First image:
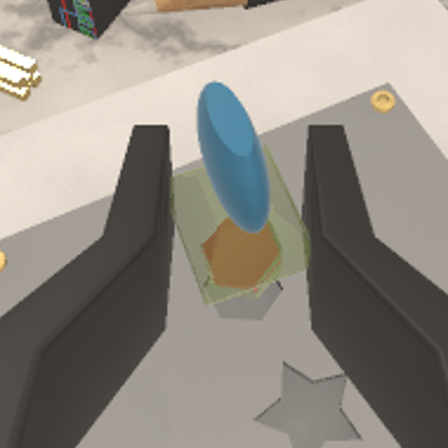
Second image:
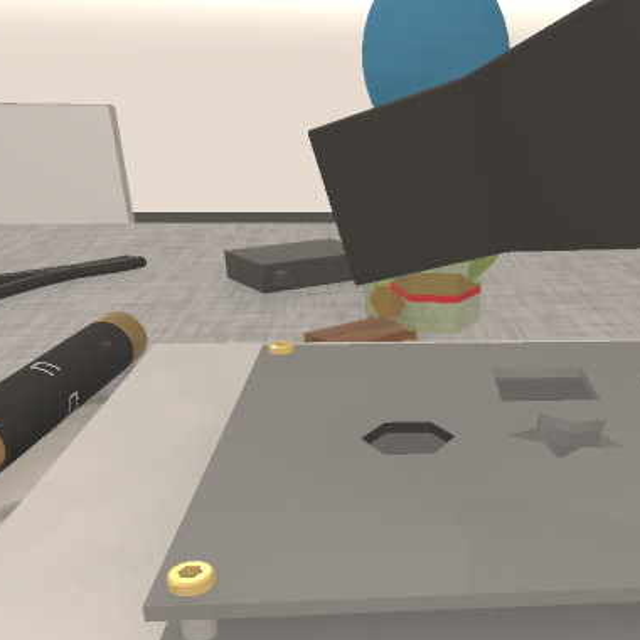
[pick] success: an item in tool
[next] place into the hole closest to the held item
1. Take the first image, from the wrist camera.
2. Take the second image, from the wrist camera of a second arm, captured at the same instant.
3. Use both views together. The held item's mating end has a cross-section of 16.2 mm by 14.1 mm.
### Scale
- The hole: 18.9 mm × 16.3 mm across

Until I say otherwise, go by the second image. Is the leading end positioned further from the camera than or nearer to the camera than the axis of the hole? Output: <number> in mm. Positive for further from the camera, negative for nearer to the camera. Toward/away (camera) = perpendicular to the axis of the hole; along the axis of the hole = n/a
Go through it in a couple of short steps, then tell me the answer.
The second image: leading end at (435, 320), hole at (408, 437)
The first image: leading end at (242, 266), hole at (243, 286)
Let g be the gap along the axis, d the offset away from the second image's camera, and s the offset to the right in the second image
s ≈ 5.6 mm
In the second image it looks 21.3 mm out along the axis: 0.92 g + 0.39 d - 0.01 s = 21.3
In the first image it looks -0.3 mm across the axis (right is positive): 0.9 d + 0.44 s = -0.3
Solving: g = 24.5 mm, d = -3.1 mm
So: -3.1
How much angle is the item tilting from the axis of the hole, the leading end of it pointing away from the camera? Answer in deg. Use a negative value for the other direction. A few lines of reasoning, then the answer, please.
If it were straight, the item would be seen about 75° from end-on
It's seen about 72° from end-on
Its tail end leans 75 - 72 = 3° nearer to the camera, so its leading end points further from the camera
So: 3
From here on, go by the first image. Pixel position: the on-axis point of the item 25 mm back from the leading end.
(237, 209)
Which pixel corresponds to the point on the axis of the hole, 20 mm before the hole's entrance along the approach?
(243, 248)
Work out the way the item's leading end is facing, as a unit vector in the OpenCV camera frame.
[0.04, 0.52, 0.85]
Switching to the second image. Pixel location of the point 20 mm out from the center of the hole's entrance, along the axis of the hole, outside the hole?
(405, 340)
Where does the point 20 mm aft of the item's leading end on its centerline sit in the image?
(435, 207)
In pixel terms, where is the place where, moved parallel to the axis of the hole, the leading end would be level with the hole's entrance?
(436, 443)
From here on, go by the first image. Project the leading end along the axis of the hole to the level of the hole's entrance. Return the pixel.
(241, 311)
